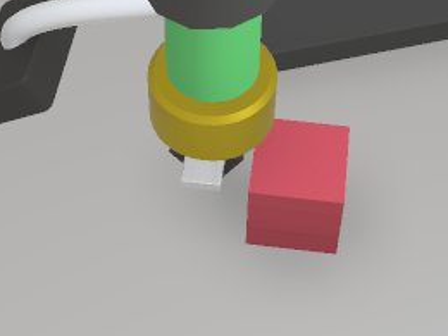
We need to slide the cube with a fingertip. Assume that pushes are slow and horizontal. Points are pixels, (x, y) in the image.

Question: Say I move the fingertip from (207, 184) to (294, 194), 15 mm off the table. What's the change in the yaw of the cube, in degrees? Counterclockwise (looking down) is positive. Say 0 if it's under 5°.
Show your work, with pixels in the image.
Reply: In the image, it goes mostly right.
The center of mass is at (297, 185). Projected to the push's height, it's at (296, 195).
The push's line passes through the center of mass.
Pushing right, through the center of mass, slides it with almost no turn.
Answer: 0
